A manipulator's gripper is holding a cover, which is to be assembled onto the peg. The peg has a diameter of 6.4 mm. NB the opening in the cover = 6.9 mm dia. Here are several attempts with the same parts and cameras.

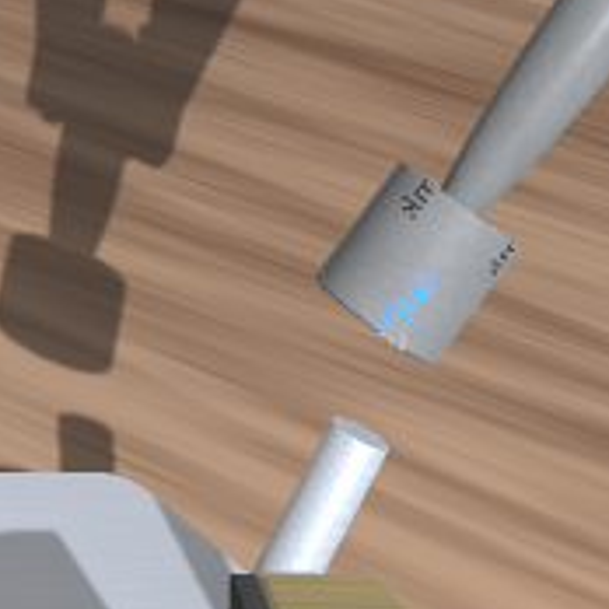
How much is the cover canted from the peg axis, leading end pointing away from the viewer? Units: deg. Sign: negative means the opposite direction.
-5
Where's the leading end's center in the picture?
(372, 320)
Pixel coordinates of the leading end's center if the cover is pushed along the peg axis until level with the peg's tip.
(324, 413)
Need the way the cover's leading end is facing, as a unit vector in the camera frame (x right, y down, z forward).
[-0.58, 0.81, 0.06]

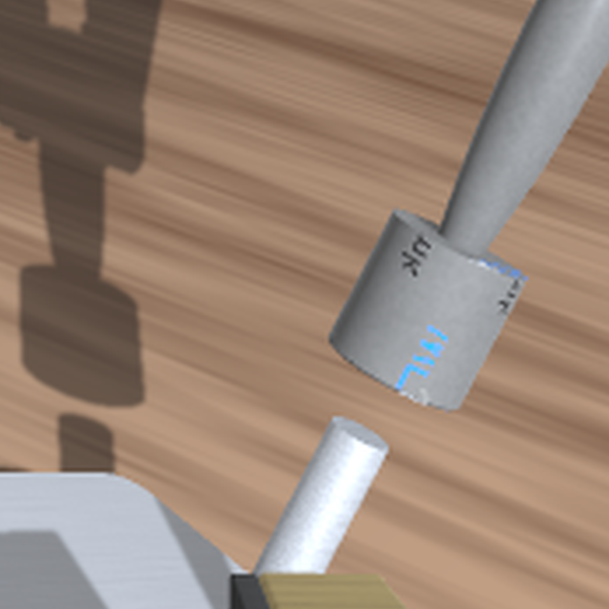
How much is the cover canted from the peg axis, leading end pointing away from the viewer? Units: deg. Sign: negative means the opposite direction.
0
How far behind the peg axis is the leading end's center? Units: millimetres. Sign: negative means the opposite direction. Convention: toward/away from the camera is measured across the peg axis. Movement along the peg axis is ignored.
0.0
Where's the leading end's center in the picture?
(392, 373)
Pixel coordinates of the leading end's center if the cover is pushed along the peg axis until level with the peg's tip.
(360, 433)
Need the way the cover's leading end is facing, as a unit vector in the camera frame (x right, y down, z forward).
[-0.44, 0.89, 0.11]

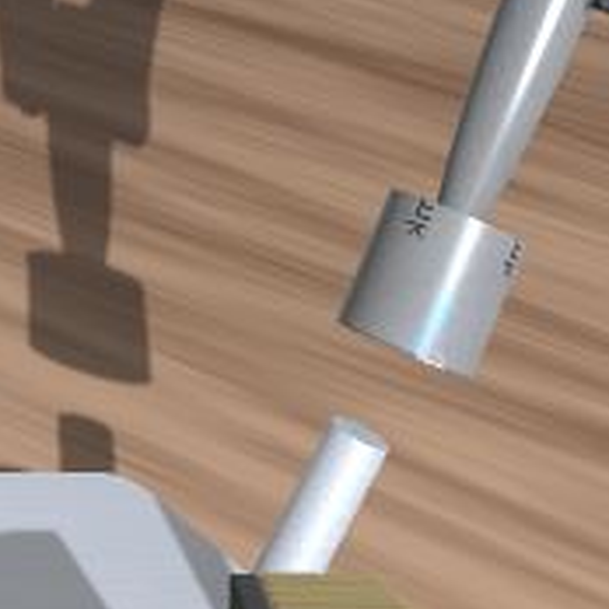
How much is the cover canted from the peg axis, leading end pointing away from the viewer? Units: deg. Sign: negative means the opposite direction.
-10
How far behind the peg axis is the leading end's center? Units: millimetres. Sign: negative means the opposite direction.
2.1
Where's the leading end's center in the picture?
(402, 351)
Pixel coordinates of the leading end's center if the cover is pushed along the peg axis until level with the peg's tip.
(362, 428)
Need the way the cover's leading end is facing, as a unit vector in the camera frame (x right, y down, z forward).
[-0.39, 0.92, -0.08]

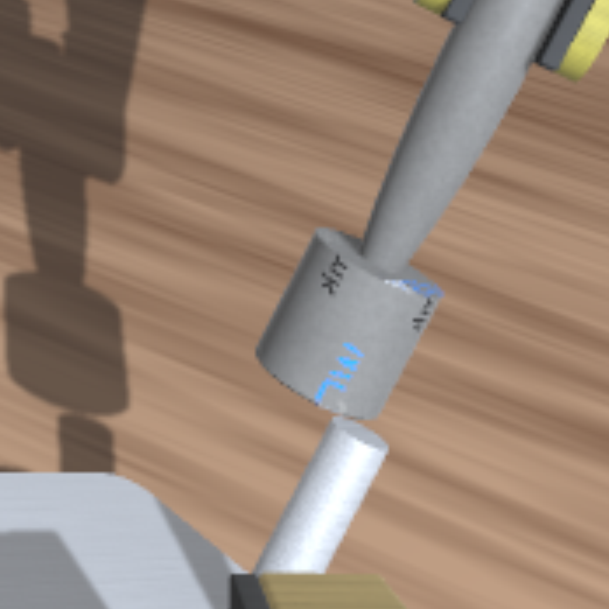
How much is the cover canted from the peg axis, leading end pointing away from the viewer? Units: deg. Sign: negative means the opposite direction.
3
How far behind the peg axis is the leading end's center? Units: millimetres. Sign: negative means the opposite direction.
7.8
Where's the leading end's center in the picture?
(315, 383)
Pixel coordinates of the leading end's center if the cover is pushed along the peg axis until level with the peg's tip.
(313, 387)
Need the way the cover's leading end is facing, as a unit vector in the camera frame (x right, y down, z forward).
[-0.43, 0.89, 0.16]

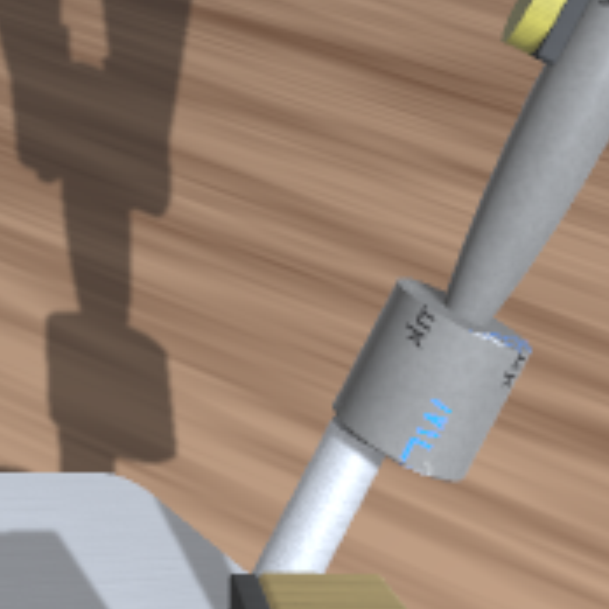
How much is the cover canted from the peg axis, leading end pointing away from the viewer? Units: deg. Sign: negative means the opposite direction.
1
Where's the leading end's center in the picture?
(396, 442)
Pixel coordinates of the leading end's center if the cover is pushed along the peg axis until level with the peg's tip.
(392, 450)
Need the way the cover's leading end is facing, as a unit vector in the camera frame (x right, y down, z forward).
[-0.44, 0.89, 0.12]

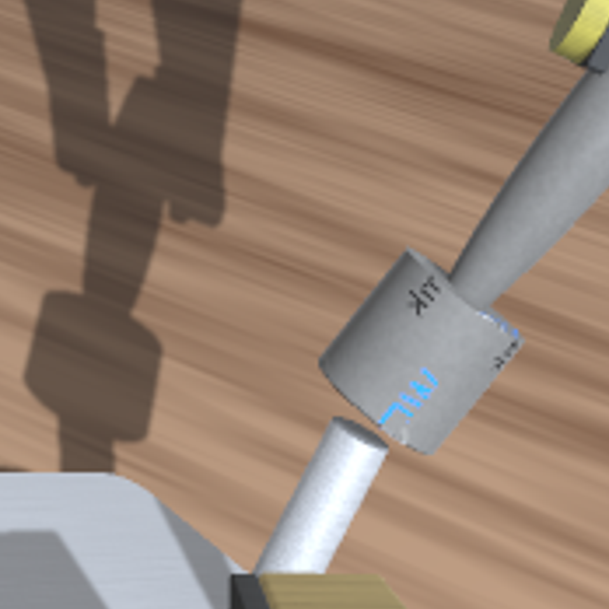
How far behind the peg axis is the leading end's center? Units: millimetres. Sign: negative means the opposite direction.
0.1
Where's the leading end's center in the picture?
(374, 407)
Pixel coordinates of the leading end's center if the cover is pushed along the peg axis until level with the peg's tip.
(360, 432)
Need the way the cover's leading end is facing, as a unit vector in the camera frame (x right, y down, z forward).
[-0.60, 0.79, 0.11]

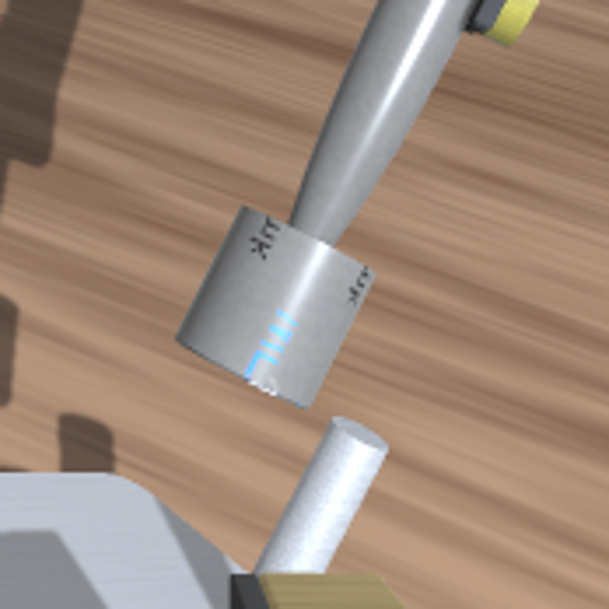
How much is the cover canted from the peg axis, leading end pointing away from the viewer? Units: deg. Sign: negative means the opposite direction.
-12
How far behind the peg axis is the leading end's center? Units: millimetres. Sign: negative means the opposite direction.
-9.4
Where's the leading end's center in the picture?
(240, 375)
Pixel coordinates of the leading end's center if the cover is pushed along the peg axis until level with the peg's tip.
(233, 389)
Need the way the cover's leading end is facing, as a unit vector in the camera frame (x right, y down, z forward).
[-0.46, 0.88, -0.09]

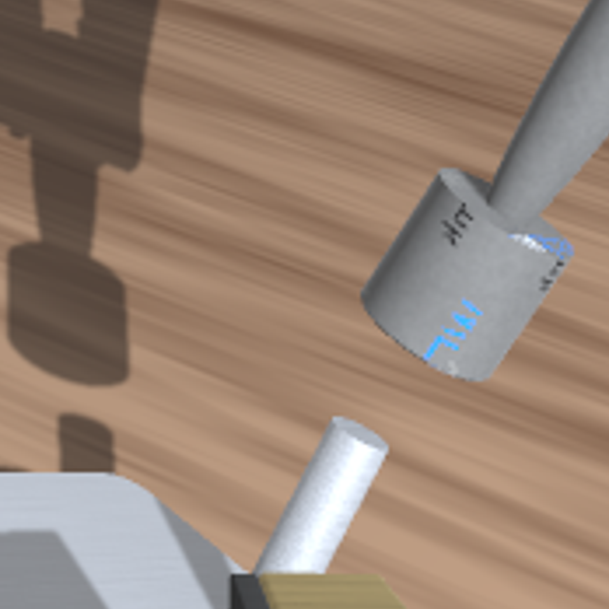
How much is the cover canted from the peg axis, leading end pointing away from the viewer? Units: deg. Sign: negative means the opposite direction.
8
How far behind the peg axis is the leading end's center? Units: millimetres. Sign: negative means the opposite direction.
-4.9
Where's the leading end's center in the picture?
(423, 334)
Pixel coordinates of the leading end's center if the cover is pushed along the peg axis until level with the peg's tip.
(364, 448)
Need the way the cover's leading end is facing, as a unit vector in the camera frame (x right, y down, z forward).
[-0.48, 0.84, 0.26]
